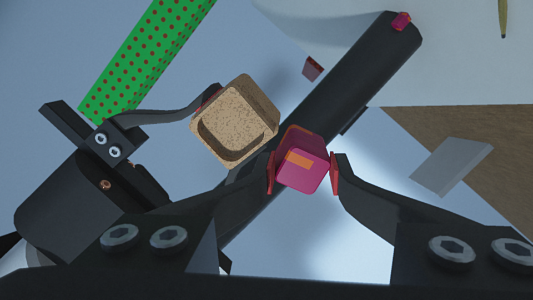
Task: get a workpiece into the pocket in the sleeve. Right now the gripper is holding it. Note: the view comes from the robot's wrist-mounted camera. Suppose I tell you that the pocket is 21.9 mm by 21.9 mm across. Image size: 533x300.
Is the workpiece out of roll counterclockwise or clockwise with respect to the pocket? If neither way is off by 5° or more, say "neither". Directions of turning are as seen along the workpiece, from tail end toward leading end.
counterclockwise

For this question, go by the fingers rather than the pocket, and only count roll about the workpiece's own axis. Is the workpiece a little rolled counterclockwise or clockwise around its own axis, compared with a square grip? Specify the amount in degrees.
clockwise, 28°

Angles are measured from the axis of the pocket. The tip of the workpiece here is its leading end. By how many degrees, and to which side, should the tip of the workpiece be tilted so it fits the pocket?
3° to the right

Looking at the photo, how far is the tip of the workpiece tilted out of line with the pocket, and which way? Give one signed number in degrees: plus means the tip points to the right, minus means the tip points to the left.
-3°
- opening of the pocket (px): (230, 130)
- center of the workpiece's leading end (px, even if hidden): (299, 145)
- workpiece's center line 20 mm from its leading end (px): (302, 171)
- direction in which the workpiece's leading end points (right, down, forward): [0.04, -0.42, 0.91]
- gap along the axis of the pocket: 2.7 mm
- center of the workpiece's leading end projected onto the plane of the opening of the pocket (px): (299, 143)
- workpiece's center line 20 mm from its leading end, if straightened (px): (300, 168)
